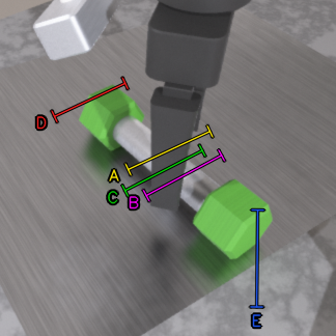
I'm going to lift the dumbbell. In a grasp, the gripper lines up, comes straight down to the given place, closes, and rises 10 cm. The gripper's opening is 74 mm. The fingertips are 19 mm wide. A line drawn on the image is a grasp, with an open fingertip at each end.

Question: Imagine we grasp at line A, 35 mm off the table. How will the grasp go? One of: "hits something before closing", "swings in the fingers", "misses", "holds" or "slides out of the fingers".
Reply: misses
